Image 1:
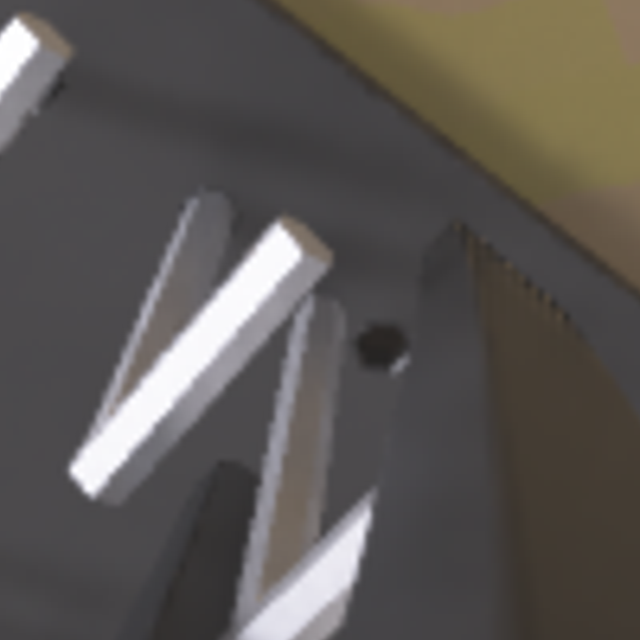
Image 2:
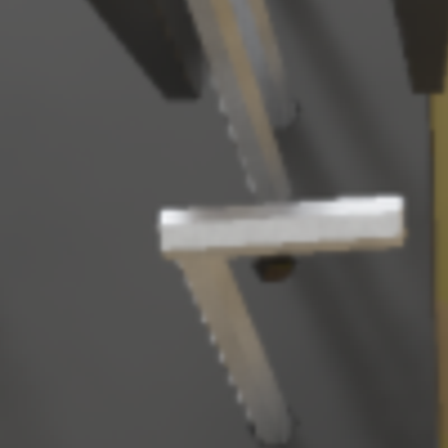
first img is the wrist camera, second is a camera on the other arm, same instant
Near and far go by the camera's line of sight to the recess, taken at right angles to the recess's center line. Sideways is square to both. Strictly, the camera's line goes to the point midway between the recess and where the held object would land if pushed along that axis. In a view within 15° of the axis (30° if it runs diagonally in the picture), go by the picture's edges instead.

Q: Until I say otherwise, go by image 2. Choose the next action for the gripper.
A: Turn the grasped Allen key 2 degrees anticlockwise, as seen from its back end. Move the grasped Allen key 2.2 mm to the left and 6.4 mm toward the viewer. Then guide it straight in.
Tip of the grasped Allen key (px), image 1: (321, 316)
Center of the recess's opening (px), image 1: (382, 348)
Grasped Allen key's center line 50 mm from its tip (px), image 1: (271, 613)
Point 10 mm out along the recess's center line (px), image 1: (378, 393)
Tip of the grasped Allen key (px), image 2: (272, 194)
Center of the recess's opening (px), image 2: (275, 262)
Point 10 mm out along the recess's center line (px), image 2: (261, 224)
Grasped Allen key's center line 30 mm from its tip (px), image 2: (226, 60)
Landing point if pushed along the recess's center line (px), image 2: (277, 208)
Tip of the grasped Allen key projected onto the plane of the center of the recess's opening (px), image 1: (323, 301)
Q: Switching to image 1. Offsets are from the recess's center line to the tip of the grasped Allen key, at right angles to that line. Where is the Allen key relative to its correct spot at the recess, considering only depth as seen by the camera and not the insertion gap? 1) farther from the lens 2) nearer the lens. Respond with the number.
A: 2
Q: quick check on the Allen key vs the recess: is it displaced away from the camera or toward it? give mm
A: toward the camera, 3.8 mm
